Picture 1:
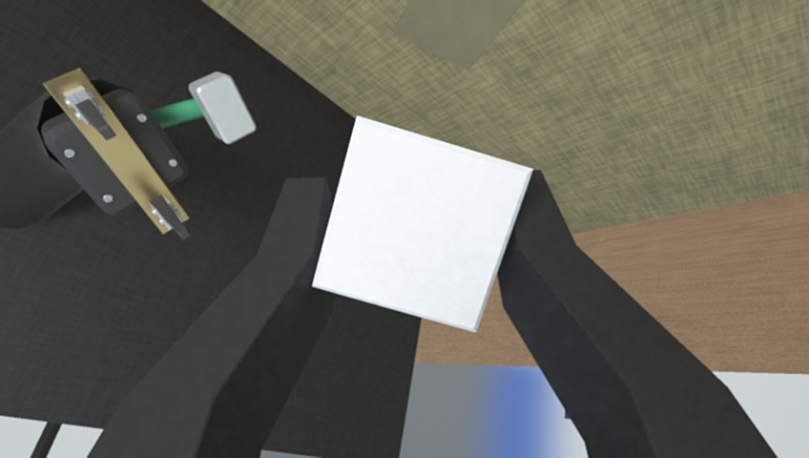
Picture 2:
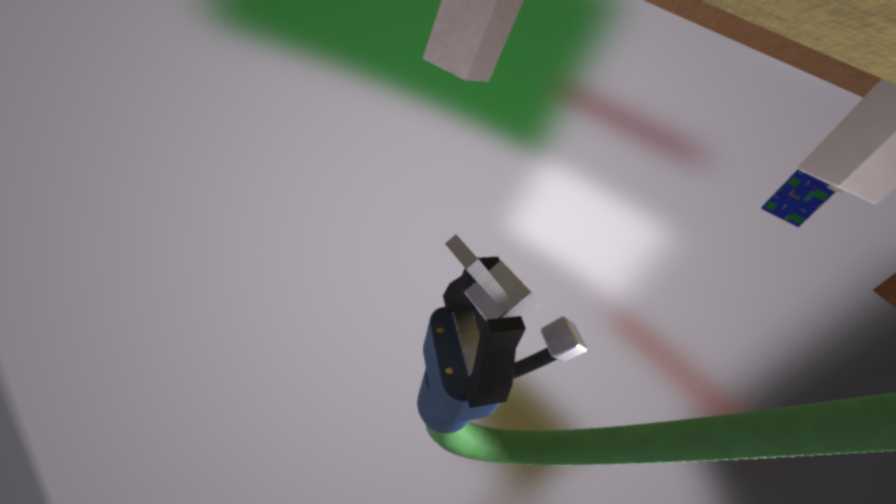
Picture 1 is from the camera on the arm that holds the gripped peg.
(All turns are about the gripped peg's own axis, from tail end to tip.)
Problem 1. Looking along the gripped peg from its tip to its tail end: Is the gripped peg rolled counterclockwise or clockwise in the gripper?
counterclockwise
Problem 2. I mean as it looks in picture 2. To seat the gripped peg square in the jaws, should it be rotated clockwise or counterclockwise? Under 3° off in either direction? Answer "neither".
clockwise
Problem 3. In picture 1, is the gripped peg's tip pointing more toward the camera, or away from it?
away
